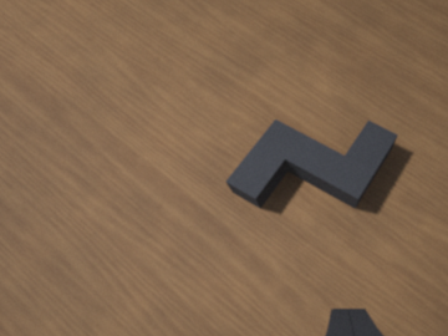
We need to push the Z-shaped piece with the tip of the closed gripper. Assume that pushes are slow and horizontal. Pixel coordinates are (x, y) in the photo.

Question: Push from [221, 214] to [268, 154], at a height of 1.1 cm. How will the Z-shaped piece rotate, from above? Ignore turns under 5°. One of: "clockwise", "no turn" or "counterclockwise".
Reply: clockwise
